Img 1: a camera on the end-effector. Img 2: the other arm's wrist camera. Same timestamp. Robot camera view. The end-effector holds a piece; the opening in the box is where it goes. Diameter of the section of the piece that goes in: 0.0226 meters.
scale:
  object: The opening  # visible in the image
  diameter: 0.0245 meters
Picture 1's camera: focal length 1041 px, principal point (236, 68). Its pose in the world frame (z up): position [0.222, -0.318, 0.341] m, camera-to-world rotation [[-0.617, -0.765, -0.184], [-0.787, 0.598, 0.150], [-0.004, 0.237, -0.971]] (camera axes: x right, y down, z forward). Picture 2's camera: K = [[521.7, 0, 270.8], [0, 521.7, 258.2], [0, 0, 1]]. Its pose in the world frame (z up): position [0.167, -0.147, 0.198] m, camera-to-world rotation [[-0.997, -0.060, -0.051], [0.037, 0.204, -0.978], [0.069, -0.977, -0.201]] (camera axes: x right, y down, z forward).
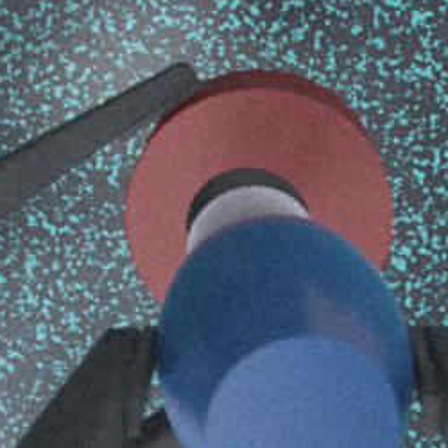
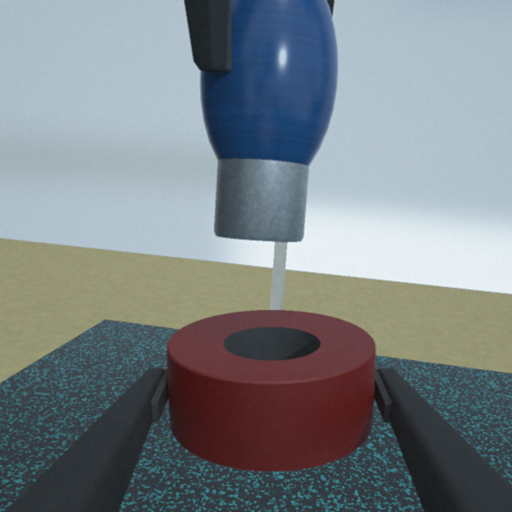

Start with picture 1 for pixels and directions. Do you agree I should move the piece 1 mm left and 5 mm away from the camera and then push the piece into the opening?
Not yet. Swing the piece's back end 7° left, pivoting on its tip. Then make that move, and slide it straight in.
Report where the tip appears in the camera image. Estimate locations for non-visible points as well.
(252, 248)
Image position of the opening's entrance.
(248, 227)
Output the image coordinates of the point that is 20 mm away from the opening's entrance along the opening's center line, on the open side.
(245, 264)
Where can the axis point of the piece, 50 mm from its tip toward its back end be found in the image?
(291, 388)
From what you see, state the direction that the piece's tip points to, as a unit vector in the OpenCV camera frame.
[-0.08, -0.17, 0.98]
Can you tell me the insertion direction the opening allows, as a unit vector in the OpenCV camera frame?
[0.04, -0.18, 0.98]
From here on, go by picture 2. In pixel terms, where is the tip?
(258, 238)
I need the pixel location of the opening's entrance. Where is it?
(271, 342)
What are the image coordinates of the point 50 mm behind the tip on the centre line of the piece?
(271, 31)
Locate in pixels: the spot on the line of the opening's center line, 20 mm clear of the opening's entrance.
(271, 264)
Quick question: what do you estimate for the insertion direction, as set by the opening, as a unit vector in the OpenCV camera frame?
[0.00, 0.98, 0.19]
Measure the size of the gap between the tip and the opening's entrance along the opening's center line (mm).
26 mm
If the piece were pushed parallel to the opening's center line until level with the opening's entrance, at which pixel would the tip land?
(259, 336)
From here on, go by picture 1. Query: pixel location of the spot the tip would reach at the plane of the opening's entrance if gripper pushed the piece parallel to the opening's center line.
(255, 203)
